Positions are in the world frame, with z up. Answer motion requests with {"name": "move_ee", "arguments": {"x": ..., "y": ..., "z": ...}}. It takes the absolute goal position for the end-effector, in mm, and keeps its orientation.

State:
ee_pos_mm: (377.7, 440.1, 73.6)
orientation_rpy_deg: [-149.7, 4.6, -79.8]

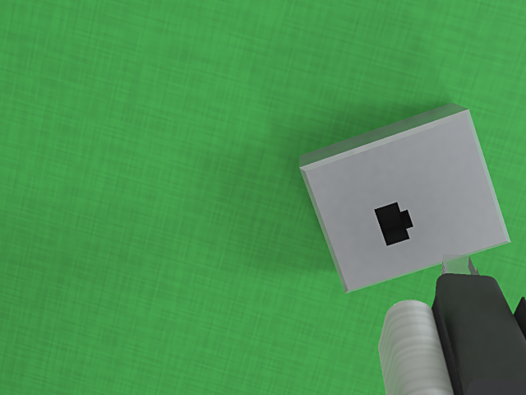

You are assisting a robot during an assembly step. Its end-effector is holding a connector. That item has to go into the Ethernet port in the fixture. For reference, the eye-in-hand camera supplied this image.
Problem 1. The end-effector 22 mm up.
{"name": "move_ee", "arguments": {"x": 377.7, "y": 440.1, "z": 95.6}}
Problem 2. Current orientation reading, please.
[-149.7, 4.6, -79.8]
